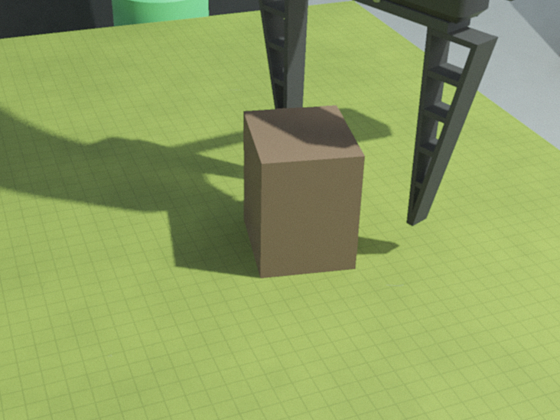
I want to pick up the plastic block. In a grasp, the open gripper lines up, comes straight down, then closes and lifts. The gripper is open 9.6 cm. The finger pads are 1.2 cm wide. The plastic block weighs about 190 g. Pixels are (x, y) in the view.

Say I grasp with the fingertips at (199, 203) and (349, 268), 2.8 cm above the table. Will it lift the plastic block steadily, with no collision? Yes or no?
No
